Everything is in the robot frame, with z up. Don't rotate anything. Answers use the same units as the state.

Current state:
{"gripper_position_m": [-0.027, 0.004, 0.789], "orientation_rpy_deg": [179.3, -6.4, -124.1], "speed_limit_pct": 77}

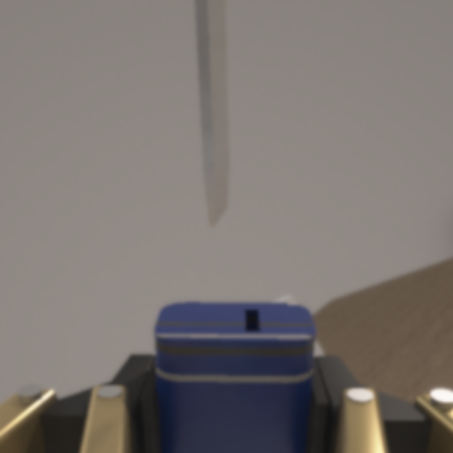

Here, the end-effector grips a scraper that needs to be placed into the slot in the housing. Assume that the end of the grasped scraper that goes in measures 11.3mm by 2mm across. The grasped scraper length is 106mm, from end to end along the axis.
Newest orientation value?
[179.3, -6.4, -124.1]
